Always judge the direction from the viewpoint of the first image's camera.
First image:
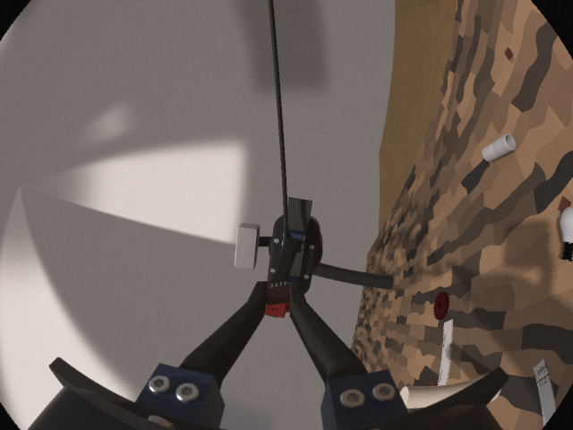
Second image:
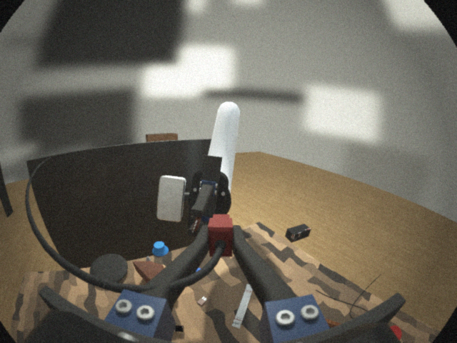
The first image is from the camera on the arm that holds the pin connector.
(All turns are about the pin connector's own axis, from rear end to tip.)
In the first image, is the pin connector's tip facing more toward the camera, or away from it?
away
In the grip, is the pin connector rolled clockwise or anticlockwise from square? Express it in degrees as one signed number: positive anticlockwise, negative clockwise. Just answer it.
12
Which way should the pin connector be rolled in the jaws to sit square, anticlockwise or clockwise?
clockwise
